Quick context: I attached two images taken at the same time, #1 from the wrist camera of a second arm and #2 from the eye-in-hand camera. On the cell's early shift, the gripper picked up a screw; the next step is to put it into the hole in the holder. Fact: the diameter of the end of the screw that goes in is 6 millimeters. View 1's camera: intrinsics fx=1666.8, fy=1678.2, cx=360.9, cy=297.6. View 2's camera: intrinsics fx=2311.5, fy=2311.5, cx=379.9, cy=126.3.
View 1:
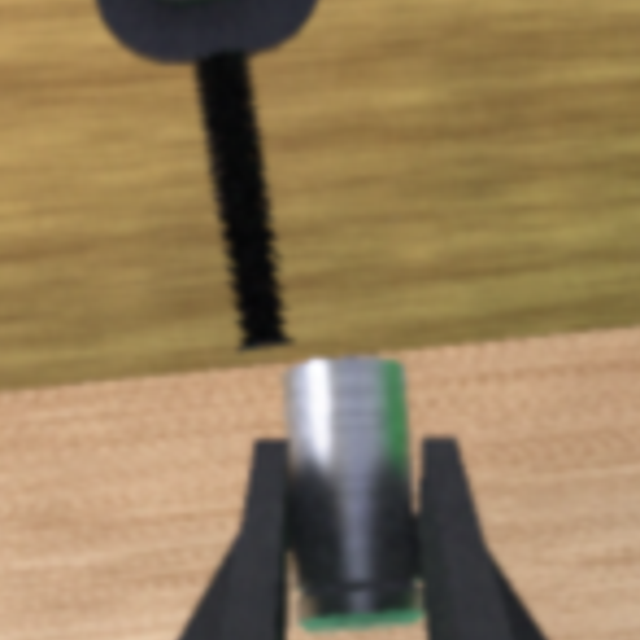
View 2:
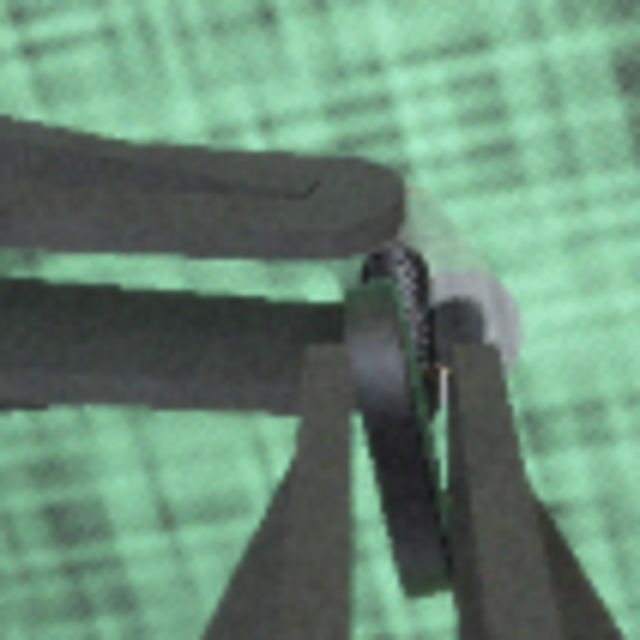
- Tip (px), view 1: (266, 348)
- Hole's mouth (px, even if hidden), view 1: (343, 371)
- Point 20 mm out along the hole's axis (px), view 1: (329, 176)
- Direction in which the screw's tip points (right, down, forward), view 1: [0.16, 0.99, -0.01]
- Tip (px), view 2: (394, 276)
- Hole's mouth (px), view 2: (454, 337)
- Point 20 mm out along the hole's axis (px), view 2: (526, 439)
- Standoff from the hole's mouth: 0.17 cm
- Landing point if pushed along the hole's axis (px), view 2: (389, 268)
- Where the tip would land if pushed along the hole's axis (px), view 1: (267, 365)

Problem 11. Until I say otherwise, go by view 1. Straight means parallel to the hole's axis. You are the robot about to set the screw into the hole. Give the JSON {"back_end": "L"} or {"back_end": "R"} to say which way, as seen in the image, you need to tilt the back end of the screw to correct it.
{"back_end": "R"}

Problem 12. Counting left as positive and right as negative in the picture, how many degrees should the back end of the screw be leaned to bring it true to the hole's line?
-5°

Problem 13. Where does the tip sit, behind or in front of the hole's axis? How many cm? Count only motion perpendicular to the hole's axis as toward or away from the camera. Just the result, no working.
0.51 cm in front

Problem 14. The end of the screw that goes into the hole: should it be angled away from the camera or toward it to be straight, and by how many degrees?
Toward the camera, 13°

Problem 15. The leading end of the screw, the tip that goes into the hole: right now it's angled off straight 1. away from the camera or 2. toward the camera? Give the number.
1

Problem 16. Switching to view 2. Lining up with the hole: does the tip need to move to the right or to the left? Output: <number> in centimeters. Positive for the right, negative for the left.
0.57

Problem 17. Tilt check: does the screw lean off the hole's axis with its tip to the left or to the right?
Right

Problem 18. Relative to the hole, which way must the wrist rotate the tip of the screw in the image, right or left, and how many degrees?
Left, 14 degrees
